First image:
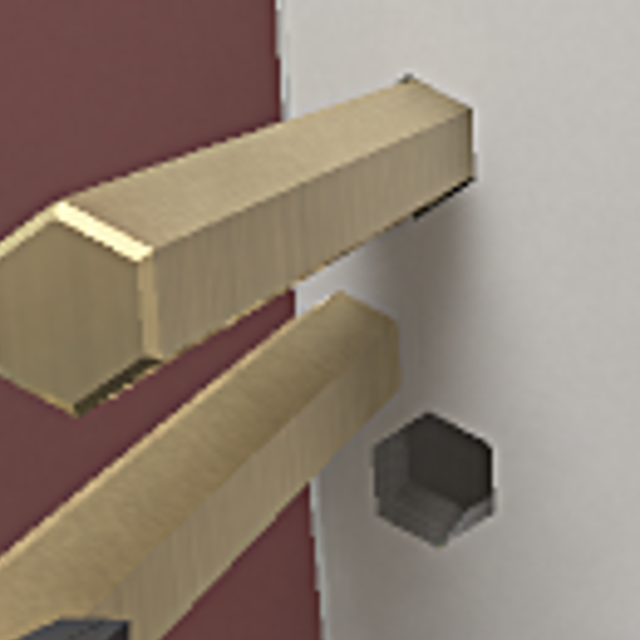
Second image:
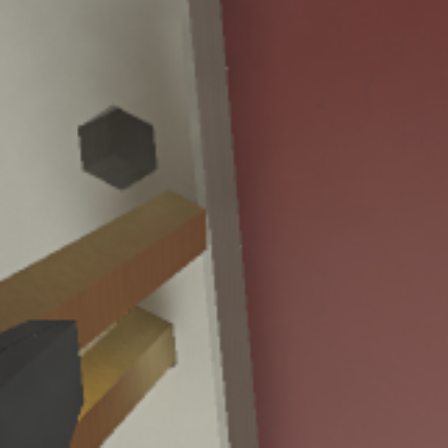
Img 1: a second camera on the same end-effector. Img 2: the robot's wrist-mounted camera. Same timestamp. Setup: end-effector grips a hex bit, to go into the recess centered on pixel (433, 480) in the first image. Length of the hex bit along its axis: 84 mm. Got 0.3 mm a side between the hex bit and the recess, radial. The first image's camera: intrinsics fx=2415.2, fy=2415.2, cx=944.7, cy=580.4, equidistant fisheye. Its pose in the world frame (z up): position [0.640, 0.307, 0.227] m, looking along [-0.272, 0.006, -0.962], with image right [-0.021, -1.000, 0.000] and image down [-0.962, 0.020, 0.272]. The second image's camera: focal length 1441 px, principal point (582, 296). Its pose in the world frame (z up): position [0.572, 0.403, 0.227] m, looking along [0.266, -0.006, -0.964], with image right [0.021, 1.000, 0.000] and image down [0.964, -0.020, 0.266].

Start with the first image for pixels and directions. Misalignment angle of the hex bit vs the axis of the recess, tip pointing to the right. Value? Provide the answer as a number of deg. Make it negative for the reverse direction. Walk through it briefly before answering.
Tip at (346, 352)
50 mm back along its center line: (100, 578)
If it were straight, that would be at (129, 521)
The difference has a component of 34.4 px to the left
At about 17.03 px/mm, that's 34.4 / 17.03 = 2.0 mm
Its rear end leans asin(2.0 / 50) = 2° that way, so its tip points to the right
So: 2

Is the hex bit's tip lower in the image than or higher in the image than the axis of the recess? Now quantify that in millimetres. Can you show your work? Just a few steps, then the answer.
Tip at (346, 352), recess at (433, 480)
Gap along the axis ≈ 0.4 mm
Pushed straight in, it lands at (347, 351)
Its miss has a component of 129.9 px toward the top of the picture
Scale that way ≈ 13.25 px/mm
Offset = 129.9 / 13.25 = 9.8 mm
So: Higher, 9.8 mm

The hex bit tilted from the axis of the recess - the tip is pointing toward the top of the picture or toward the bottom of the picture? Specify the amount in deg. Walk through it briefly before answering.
Tip at (346, 352)
50 mm back along its center line: (100, 578)
If it were straight, that would be at (129, 521)
The difference has a component of 58.4 px toward the bottom of the picture
At about 17.89 px/mm, that's 58.4 / 17.89 = 3.3 mm
Its rear end leans asin(3.3 / 50) = 4° that way, so its tip points toward the top of the picture
So: Up, 4°

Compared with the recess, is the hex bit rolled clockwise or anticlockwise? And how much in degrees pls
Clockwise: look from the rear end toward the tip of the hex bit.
Clockwise, 1°
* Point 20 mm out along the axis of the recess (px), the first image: (372, 550)
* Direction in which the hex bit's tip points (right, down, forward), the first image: [0.04, -0.33, 0.94]
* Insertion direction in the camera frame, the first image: [0.00, -0.27, 0.96]
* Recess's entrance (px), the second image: (117, 148)
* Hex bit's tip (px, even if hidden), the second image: (172, 228)
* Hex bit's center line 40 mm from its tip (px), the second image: (72, 294)
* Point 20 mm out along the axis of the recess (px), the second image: (59, 179)
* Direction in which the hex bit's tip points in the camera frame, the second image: [-0.04, -0.20, 0.98]
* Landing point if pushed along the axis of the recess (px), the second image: (173, 227)

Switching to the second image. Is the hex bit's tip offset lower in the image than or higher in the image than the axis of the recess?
Lower

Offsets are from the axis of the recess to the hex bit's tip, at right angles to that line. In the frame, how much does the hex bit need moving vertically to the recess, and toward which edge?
9.8 mm, toward the top edge

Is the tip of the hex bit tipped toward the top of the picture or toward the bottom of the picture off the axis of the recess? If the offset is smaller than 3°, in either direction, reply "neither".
Down

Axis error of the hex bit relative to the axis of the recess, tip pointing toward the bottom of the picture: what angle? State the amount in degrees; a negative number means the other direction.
4
